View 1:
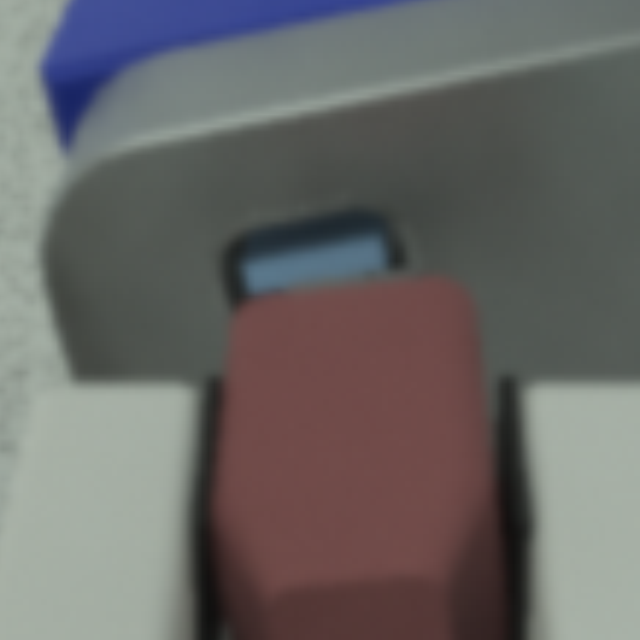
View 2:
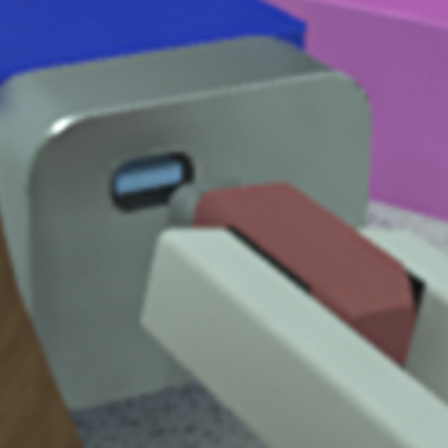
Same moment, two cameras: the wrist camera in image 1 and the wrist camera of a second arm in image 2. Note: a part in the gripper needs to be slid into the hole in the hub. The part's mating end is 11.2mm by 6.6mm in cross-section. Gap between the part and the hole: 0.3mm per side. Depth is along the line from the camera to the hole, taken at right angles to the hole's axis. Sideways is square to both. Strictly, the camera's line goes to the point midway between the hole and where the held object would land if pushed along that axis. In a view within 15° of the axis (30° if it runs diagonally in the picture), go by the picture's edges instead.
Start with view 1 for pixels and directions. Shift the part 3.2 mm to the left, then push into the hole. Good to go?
No. Twist the part 5° anticlockwise, as seen from its rear end. Then make that move, and push it straight in.
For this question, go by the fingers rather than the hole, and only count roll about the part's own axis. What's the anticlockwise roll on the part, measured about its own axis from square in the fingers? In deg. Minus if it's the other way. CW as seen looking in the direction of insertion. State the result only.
7
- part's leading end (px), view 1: (360, 322)
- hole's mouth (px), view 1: (314, 271)
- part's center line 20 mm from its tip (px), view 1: (361, 476)
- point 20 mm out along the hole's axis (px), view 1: (298, 403)
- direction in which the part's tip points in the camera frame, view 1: [0.02, -0.50, 0.86]
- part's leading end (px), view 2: (206, 205)
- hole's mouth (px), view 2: (152, 181)
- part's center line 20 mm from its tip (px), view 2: (292, 272)
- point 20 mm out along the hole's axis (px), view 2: (228, 241)
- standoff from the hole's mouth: 8.6 mm
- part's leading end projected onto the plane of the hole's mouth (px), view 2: (175, 181)
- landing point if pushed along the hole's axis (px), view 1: (364, 269)
